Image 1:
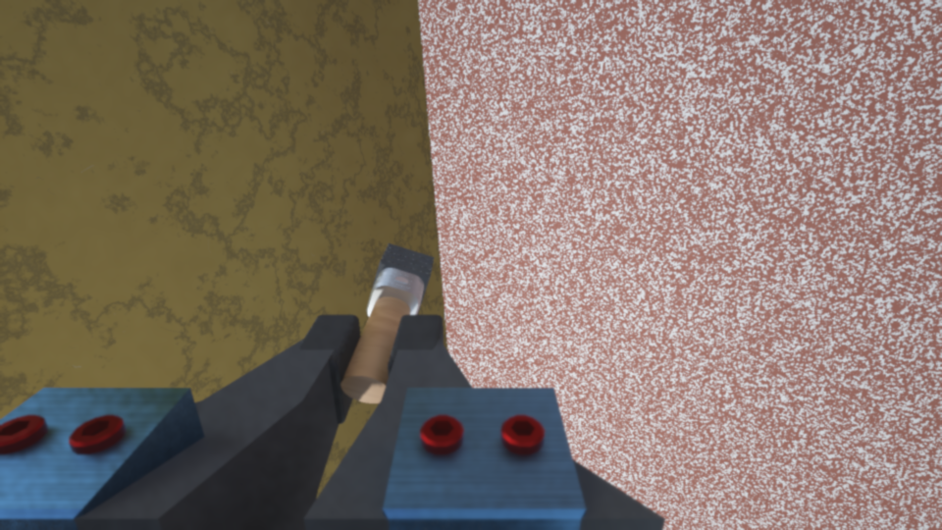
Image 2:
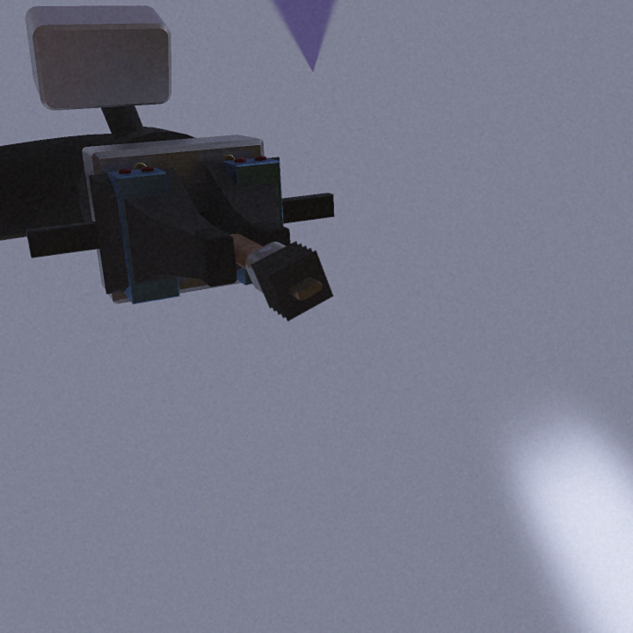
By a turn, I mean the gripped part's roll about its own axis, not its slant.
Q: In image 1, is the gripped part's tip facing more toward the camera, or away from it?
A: Away
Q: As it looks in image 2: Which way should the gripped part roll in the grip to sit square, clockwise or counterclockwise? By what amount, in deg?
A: Clockwise, 19 deg
